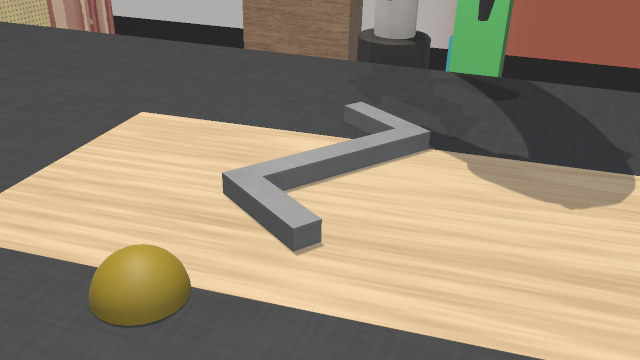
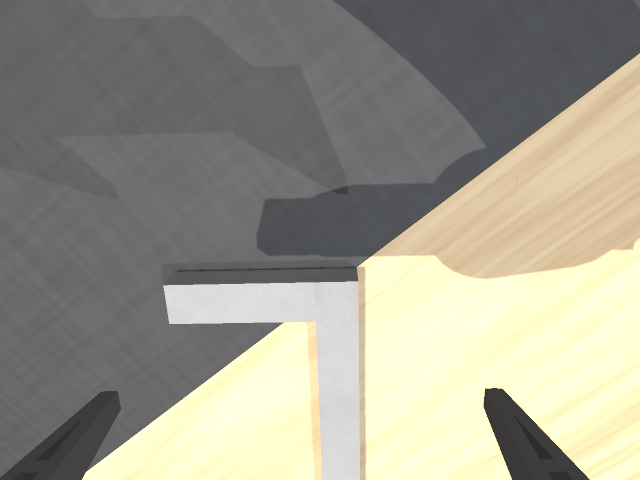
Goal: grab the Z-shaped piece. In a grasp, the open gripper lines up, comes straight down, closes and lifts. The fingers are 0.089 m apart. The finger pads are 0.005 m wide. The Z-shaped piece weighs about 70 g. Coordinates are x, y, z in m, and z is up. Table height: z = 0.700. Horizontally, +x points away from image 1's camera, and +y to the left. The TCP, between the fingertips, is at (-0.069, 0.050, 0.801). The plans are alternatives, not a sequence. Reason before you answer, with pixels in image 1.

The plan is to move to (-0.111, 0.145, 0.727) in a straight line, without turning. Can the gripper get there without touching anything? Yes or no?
Path of the gripper's tip: (432, 9) to (296, 123)
Height above the table: 0.101 m to 0.027 m
Nothing is in the way.
Answer: Yes

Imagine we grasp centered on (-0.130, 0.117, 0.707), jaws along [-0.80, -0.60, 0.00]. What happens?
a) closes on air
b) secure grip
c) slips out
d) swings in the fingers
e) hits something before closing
Open fingertips: (299, 140) and (380, 184)
Their height above the table: 0.007 m
Way in: clear.
The fingers overlap it by 0.007 m from their tips.
Width at the pads: 0.017 m
Once gripped, the pads press on it head-on.
Weight: about 70 g
Center of mass: (335, 159), 0.002 m horizontally from the middle of where it's gripped
The pads can hold that.
Answer: b
